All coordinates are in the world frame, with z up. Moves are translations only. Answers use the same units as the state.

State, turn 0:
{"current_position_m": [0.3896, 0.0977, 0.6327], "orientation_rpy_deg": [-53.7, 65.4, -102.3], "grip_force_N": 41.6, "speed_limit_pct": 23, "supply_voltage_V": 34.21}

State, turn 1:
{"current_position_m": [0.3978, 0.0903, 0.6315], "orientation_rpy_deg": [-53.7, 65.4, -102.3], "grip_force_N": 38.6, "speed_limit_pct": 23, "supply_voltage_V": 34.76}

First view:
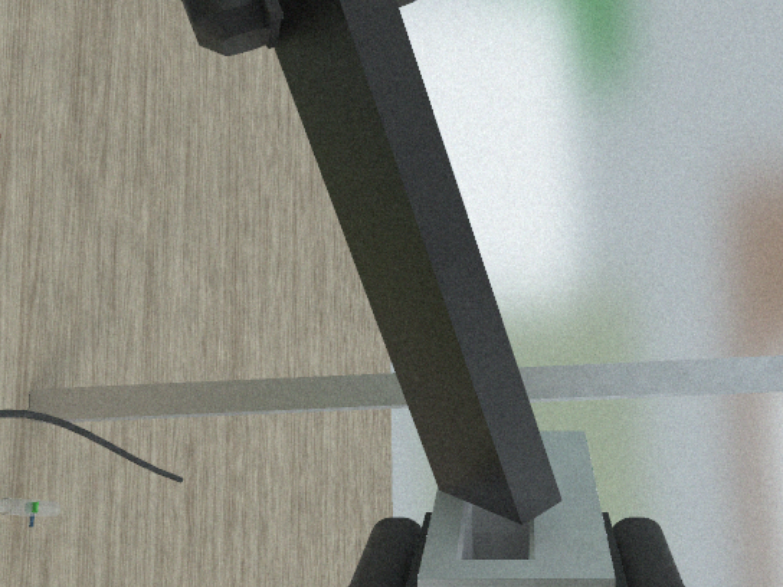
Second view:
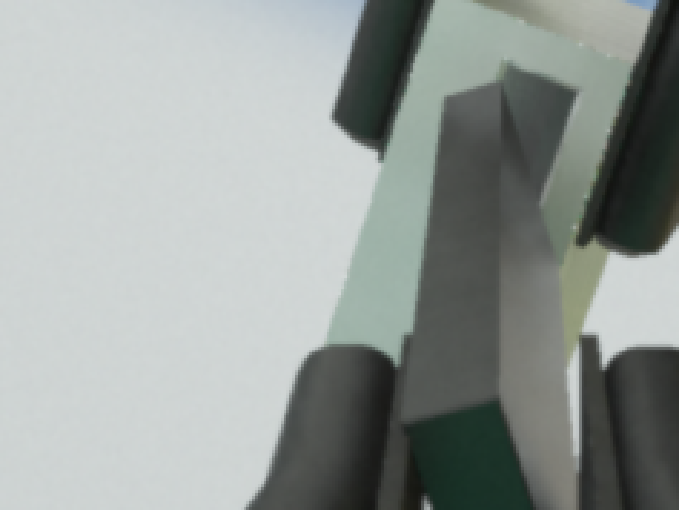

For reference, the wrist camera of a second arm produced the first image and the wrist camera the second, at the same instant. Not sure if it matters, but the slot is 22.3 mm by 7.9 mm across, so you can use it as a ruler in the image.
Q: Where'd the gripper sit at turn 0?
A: [0.3896, 0.0977, 0.6327]
